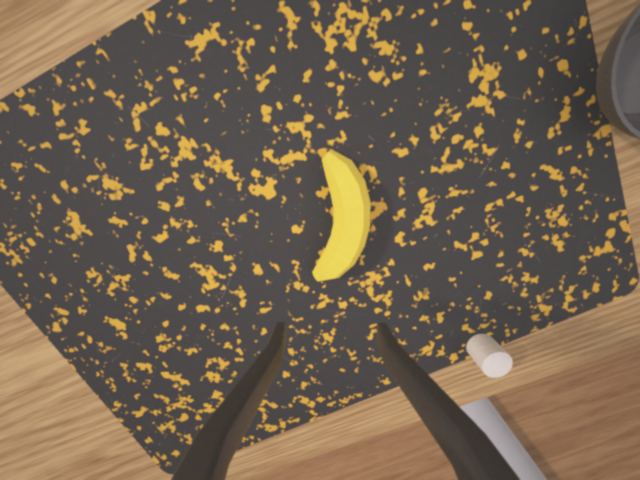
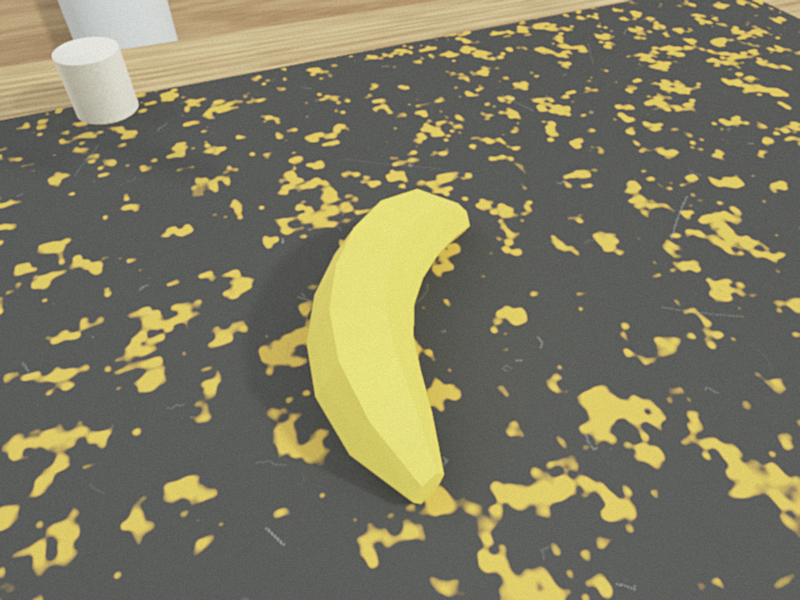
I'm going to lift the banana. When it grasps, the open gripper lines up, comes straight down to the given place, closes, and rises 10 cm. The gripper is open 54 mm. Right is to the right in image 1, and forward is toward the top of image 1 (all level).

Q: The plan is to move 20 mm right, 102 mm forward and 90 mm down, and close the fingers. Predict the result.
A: It slips out as the fingers close.

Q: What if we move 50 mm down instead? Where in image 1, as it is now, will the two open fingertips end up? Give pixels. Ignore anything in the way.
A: [292, 293] and [363, 294]

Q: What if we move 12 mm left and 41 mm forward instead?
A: [261, 267] and [359, 268]

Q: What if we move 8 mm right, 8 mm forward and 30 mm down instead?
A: [302, 296] and [380, 297]

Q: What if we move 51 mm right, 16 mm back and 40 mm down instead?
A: [360, 318] and [432, 319]

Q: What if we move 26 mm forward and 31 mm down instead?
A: [289, 271] and [369, 272]

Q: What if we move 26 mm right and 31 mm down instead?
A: [328, 305] and [405, 306]

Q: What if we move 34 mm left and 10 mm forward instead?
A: [226, 317] and [319, 318]

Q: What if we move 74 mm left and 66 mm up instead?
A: [63, 438] and [213, 439]
